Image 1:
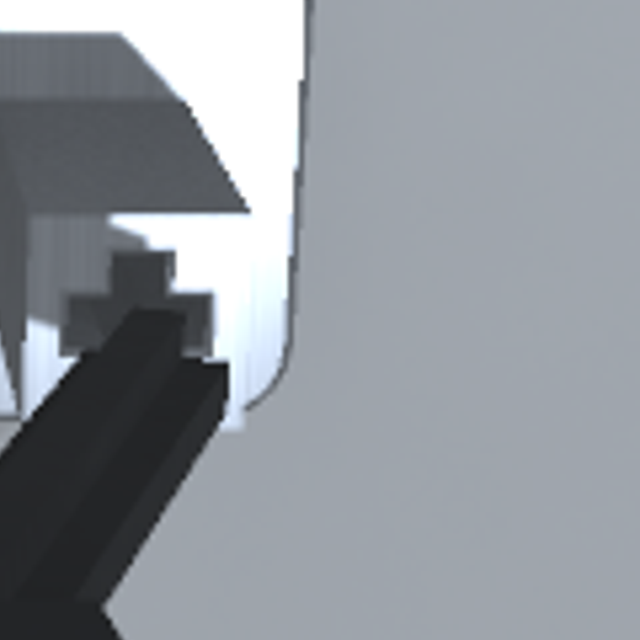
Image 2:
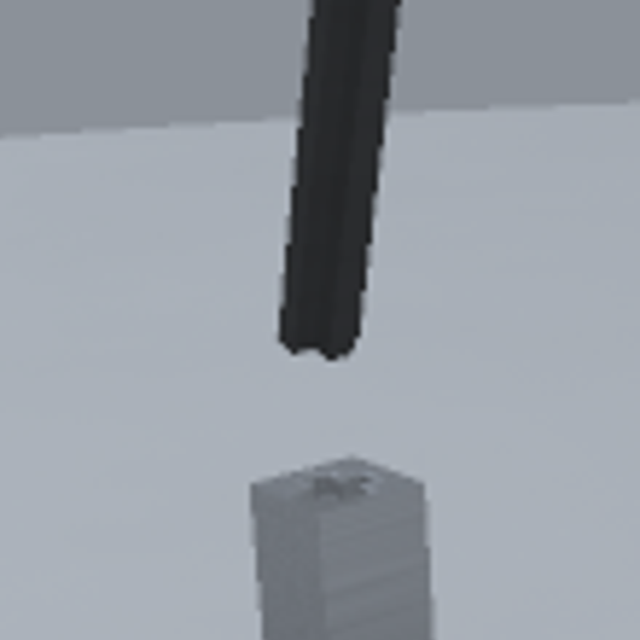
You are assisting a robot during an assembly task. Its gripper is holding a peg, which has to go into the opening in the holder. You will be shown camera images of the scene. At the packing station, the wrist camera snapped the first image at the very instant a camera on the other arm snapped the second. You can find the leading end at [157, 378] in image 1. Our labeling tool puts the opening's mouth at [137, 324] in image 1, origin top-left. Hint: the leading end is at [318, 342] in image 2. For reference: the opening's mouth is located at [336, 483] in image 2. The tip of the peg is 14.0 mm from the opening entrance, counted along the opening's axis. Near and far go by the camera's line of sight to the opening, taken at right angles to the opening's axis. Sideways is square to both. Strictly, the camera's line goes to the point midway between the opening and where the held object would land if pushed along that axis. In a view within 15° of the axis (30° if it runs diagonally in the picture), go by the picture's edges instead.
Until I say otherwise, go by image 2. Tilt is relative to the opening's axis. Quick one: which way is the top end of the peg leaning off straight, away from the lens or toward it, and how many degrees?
Toward the lens, 16°
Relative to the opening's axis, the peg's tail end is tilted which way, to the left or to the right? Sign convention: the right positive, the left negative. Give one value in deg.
9
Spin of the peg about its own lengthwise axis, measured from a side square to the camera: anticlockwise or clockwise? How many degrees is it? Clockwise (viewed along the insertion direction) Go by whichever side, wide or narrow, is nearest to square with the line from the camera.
Unclear from this view: somewhere between 17° anticlockwise and 51° anticlockwise. I'd look again from closer, or from another side.
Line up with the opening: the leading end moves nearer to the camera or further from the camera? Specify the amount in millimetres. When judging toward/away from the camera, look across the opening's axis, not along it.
1.2 mm further
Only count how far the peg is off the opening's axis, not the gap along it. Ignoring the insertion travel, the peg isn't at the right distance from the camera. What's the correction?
Move it farther from the camera.
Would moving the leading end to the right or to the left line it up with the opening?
Right
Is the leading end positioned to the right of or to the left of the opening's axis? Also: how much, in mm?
0.7 mm left
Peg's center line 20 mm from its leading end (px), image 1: [68, 501]
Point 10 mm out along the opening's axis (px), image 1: [159, 379]
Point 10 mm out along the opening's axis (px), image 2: [328, 380]
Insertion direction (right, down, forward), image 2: [0.05, 0.95, 0.32]
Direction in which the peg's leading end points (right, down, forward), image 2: [-0.13, 0.83, 0.55]
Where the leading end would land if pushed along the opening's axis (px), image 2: [328, 488]
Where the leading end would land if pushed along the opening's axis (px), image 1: [125, 301]
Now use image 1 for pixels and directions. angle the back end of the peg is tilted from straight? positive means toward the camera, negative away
+8°
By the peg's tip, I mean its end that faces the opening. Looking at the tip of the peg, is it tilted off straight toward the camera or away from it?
Away
